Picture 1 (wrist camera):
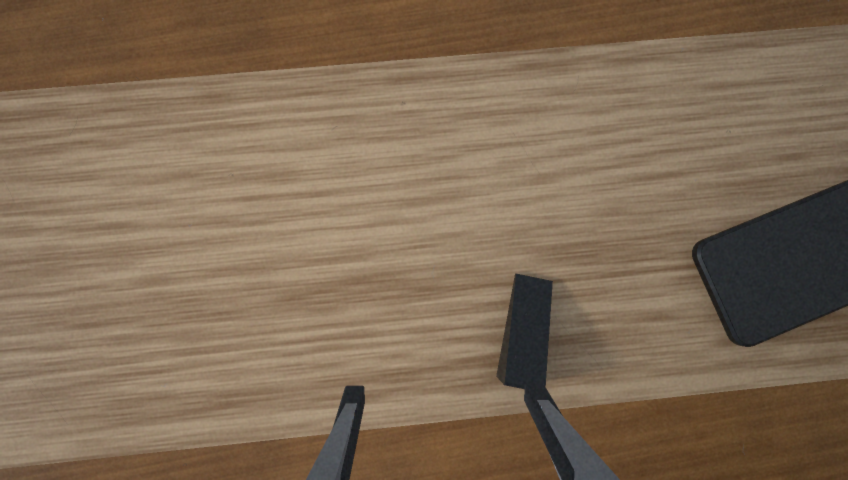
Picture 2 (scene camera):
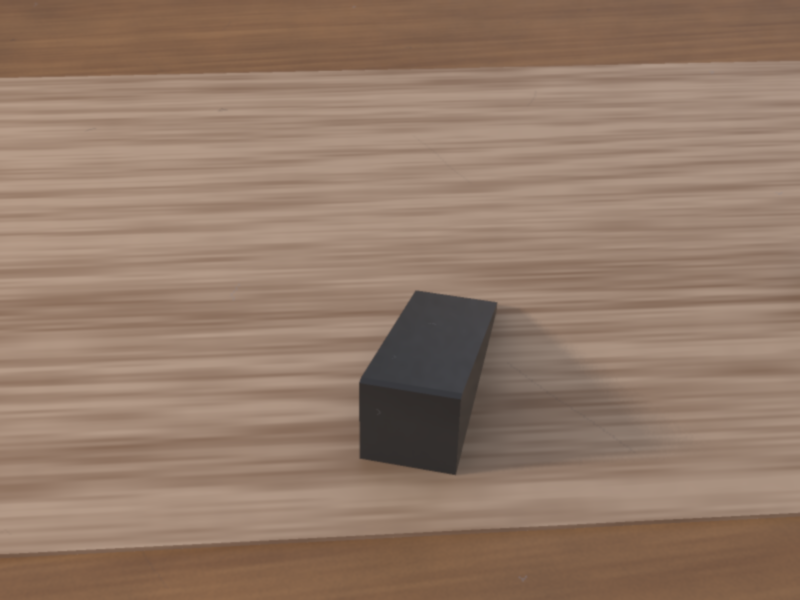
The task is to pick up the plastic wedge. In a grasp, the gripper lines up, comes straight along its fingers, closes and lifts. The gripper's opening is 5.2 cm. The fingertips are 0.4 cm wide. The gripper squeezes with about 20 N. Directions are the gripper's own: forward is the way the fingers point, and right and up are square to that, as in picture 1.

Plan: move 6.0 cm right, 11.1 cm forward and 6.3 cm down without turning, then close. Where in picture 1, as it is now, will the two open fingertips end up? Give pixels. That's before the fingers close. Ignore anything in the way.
(487, 397) and (574, 396)

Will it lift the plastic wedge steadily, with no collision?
No.

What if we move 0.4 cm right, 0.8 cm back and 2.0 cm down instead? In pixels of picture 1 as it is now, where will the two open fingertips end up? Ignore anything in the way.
(376, 465) and (541, 462)

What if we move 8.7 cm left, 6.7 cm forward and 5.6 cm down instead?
(204, 433) and (311, 432)

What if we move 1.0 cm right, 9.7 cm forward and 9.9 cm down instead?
(403, 469) and (493, 467)

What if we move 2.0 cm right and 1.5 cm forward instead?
(424, 372) and (568, 370)

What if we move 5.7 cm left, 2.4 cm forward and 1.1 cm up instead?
(215, 337) and (356, 335)

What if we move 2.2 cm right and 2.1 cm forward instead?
(429, 365) and (567, 363)

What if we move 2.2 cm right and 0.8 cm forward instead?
(432, 382) and (582, 379)
